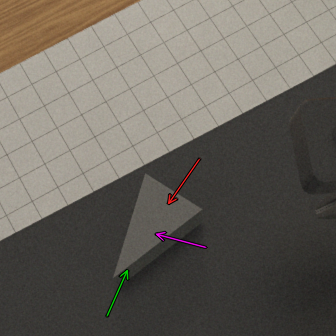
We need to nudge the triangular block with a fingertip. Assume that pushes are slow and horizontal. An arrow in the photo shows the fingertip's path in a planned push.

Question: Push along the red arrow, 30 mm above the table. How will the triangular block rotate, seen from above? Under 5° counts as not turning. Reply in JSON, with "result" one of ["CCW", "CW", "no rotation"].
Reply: {"result": "no rotation"}
